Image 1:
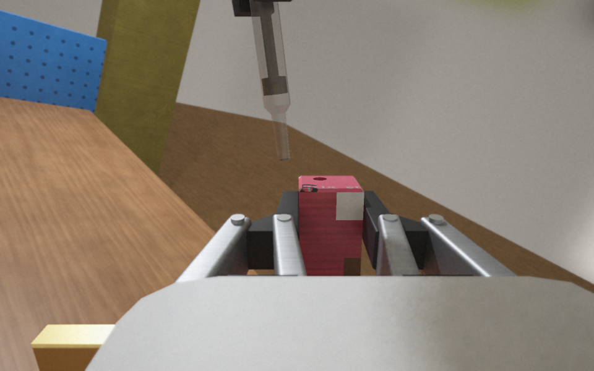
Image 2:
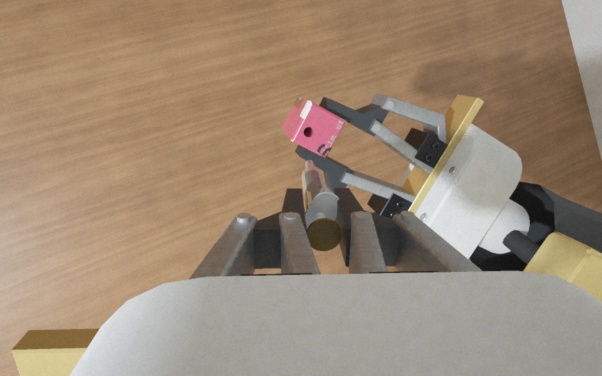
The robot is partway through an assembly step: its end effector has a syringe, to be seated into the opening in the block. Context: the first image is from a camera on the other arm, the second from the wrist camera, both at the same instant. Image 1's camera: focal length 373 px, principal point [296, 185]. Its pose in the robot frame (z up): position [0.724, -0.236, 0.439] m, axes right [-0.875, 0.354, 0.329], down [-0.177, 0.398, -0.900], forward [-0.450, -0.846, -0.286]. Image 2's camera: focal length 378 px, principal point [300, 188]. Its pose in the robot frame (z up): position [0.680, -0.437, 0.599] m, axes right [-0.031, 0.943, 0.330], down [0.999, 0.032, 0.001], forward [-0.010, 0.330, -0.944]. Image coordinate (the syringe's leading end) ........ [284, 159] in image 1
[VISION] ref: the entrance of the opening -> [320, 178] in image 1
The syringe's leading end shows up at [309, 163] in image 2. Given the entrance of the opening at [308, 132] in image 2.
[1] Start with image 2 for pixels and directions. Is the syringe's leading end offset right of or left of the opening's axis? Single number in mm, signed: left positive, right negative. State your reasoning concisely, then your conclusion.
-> Tip at [309, 163], opening at [308, 132]
Gap along the axis ≈ 9.4 mm
Pushed straight in, it lands at [306, 160]
Its miss has a component of 1.7 px left
Scale that way ≈ 1.74 px/mm
Offset = 1.7 / 1.74 = 1.0 mm
Answer: 1.0
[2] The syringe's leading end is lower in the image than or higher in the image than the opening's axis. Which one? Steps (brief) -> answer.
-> Tip at [309, 163], opening at [308, 132]
Gap along the axis ≈ 9.4 mm
Pushed straight in, it lands at [306, 160]
Its miss has a component of 27.8 px down in the image
Scale that way ≈ 1.75 px/mm
Offset = 27.8 / 1.75 = 15.9 mm
Answer: lower
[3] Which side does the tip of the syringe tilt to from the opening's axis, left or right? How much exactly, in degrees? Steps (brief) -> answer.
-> Tip at [309, 163]
50 mm back along its center line: [316, 199]
If it were straight, that would be at [328, 189]
The difference has a component of 11.3 px left
At about 2.32 px/mm, that's 11.3 / 2.32 = 4.9 mm
Its rear end leans asin(4.9 / 50) = 6° that way, so its tip points right
Answer: 6° right
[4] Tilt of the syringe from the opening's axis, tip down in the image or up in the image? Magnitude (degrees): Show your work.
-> Tip at [309, 163]
50 mm back along its center line: [316, 199]
If it were straight, that would be at [328, 189]
The difference has a component of 9.6 px down in the image
At about 2.25 px/mm, that's 9.6 / 2.25 = 4.3 mm
Its rear end leans asin(4.3 / 50) = 5° that way, so its tip points up in the image
Answer: 5° up
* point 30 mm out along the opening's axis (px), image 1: [321, 104]
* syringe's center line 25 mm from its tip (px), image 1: [275, 94]
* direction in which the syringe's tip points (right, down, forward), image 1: [0.12, 0.97, 0.20]
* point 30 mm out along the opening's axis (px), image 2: [318, 140]
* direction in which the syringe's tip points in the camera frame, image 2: [-0.04, -0.36, 0.93]
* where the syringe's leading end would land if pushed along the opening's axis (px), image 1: [284, 182]
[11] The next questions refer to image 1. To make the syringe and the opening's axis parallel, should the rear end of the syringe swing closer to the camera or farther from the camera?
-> closer
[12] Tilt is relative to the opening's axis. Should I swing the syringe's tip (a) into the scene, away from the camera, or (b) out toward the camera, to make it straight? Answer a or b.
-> a
